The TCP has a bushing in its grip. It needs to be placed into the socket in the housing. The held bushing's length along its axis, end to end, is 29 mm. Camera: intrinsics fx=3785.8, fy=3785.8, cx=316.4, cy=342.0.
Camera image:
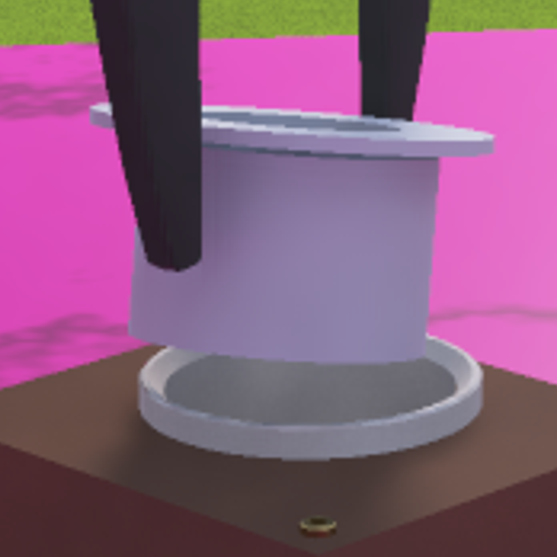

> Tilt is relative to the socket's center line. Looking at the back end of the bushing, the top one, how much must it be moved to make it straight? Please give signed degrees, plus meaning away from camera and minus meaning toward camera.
-11.1°
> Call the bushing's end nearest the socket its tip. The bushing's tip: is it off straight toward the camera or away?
Toward, by 11.1°.
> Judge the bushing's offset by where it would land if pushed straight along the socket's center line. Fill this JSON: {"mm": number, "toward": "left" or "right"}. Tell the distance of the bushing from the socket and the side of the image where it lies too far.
{"mm": 4, "toward": "left"}
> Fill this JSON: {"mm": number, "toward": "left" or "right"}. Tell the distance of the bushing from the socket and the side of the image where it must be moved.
{"mm": 4, "toward": "right"}
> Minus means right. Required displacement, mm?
-4 mm
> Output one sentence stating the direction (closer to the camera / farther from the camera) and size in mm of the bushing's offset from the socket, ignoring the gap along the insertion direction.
The bushing is 8 mm closer to the camera.
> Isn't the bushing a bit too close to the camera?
Yes
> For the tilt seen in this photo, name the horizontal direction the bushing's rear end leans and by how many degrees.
Right, 5.0°
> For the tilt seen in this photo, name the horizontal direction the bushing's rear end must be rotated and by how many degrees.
Left, 5.0°
